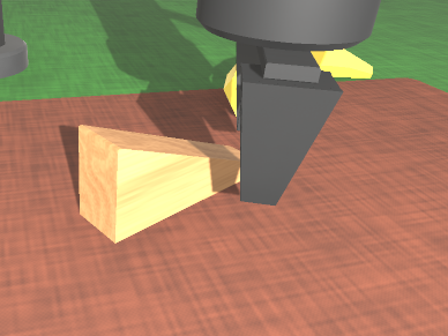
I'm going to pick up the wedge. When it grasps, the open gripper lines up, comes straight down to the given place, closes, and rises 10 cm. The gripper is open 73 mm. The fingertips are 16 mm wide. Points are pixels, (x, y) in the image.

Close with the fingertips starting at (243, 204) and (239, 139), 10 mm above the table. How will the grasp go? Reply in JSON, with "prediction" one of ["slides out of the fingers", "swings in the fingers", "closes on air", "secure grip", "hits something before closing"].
{"prediction": "slides out of the fingers"}
